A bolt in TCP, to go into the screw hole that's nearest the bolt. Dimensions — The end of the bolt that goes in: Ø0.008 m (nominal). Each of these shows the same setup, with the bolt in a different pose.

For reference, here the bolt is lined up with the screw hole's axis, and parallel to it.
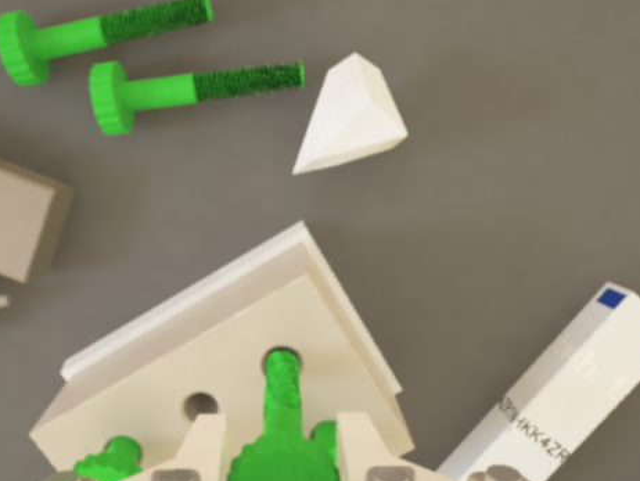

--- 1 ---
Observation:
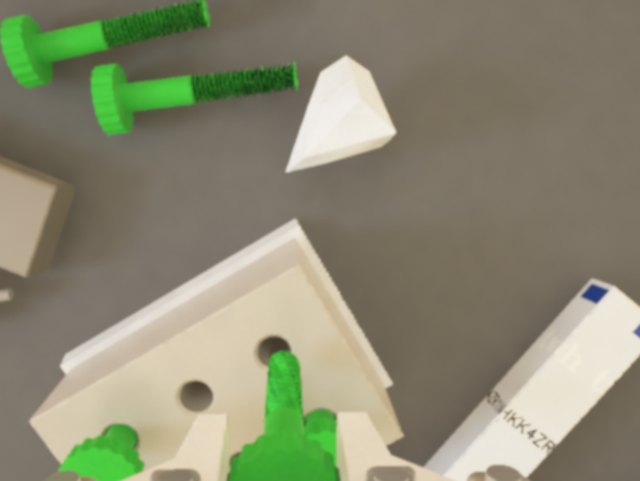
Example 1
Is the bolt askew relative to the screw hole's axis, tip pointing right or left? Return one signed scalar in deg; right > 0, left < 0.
1
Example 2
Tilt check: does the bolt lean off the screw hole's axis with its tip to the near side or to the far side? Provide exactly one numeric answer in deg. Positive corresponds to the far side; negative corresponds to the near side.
-1
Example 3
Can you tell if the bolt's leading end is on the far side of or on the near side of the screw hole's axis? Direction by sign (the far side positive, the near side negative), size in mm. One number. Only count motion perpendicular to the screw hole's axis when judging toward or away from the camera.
0.8
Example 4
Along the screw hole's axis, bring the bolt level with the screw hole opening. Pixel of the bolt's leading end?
[283, 356]
